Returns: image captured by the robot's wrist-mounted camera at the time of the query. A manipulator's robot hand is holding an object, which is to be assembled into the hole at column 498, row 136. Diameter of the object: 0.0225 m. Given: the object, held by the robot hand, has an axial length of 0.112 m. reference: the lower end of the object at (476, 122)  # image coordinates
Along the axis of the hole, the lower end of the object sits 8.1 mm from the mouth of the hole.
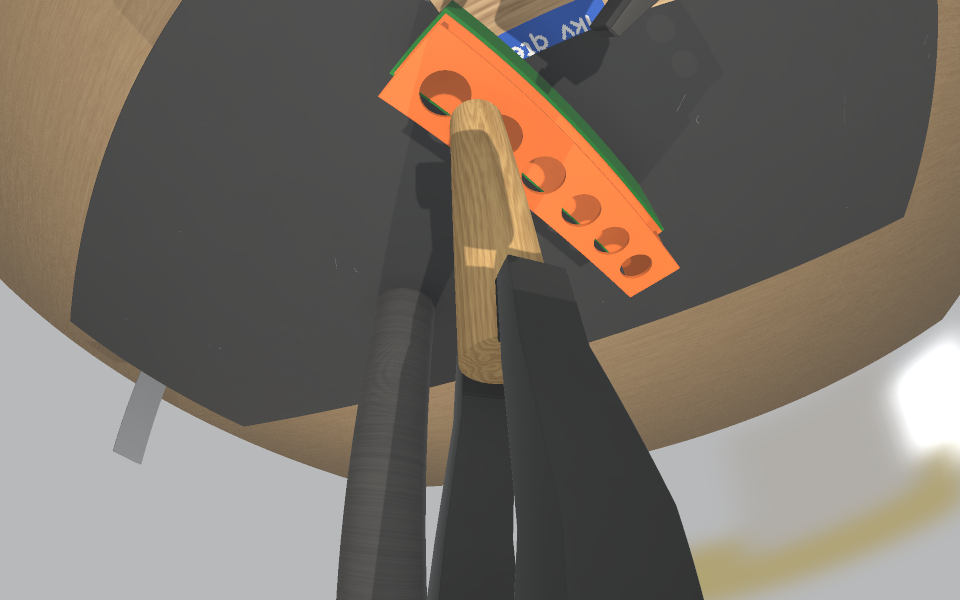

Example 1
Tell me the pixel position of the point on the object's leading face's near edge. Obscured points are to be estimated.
(474, 99)
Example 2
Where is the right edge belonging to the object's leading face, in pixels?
(502, 120)
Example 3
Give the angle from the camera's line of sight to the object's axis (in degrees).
25°
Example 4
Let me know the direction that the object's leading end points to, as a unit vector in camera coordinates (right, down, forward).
[-0.06, -0.79, 0.61]
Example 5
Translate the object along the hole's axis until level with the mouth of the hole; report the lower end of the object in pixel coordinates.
(476, 115)
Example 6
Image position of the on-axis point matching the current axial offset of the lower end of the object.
(499, 144)
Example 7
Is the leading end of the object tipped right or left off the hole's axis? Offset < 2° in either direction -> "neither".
left
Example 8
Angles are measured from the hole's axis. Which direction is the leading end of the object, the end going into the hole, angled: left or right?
left
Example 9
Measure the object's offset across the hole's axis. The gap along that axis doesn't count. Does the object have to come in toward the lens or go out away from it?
out
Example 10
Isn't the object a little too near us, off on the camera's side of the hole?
Yes
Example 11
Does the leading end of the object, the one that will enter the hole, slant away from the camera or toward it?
toward
